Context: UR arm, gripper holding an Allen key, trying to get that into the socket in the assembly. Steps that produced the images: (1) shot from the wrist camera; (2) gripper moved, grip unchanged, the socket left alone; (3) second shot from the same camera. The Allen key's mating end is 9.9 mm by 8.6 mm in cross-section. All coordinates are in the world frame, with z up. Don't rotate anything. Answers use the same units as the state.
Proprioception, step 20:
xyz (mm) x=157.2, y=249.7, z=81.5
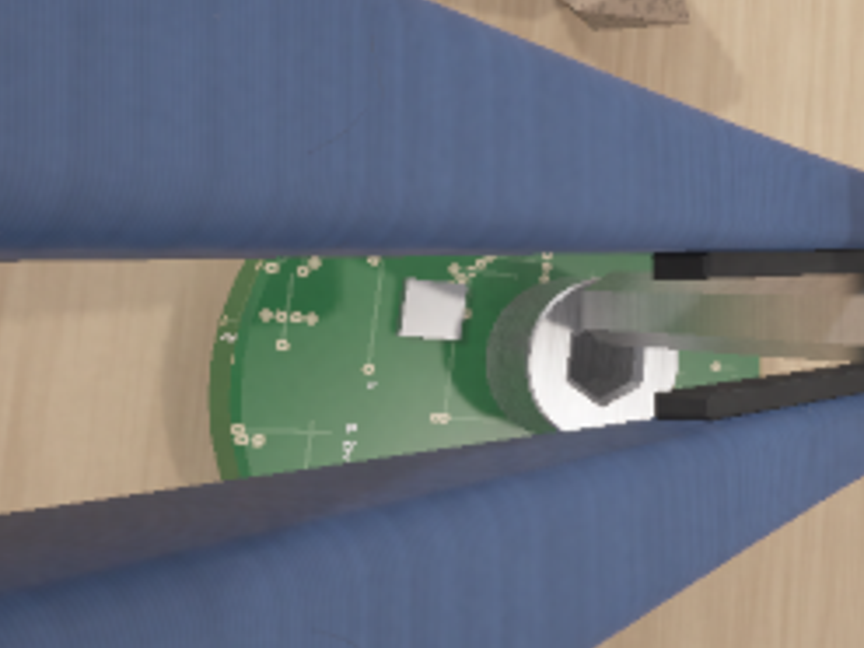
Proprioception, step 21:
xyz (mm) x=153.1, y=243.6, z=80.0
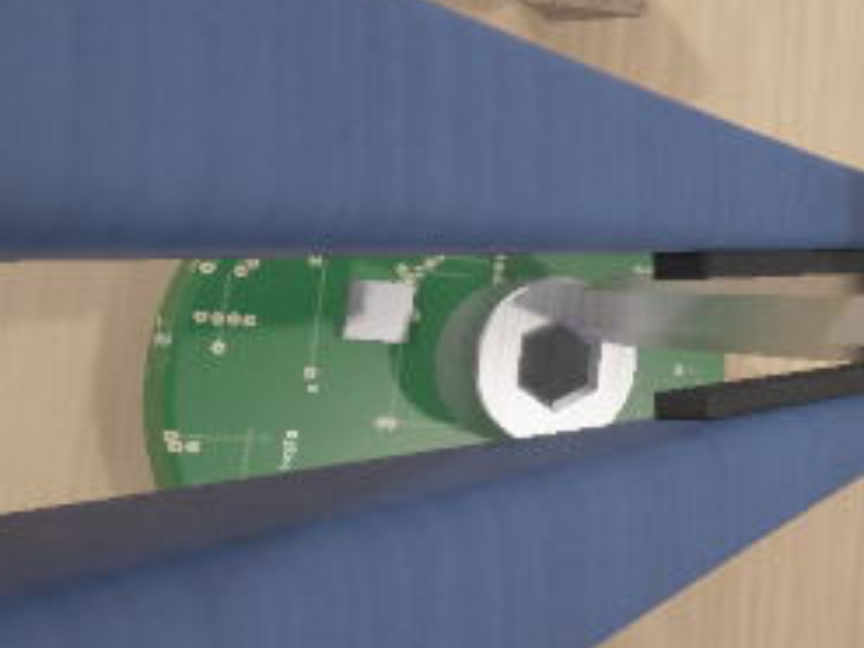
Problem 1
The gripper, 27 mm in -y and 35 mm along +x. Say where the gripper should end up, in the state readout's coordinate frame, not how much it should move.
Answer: x=188.1, y=216.6, z=80.0
